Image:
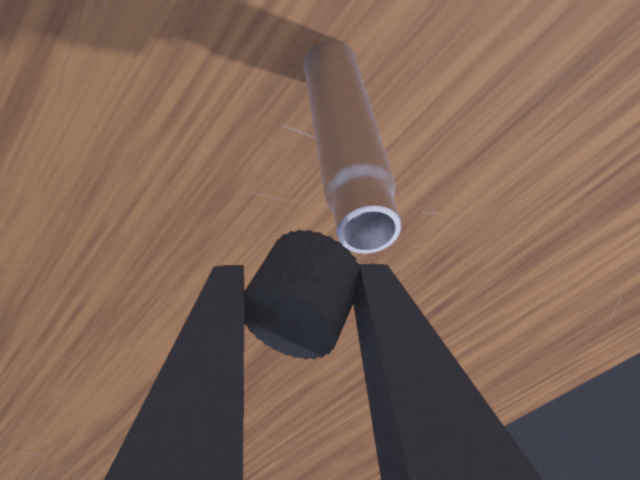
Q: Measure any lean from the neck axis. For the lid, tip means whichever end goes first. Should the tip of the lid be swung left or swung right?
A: It should be swung left.
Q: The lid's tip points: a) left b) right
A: b
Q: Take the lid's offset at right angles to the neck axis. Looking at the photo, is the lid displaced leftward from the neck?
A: Yes
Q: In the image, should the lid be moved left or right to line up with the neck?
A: Right
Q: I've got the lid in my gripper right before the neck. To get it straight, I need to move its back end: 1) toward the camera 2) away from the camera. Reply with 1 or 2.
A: 2
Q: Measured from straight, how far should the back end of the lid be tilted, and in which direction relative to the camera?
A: 5°, away from the camera
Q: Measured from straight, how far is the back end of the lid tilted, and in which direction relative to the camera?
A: 5°, toward the camera
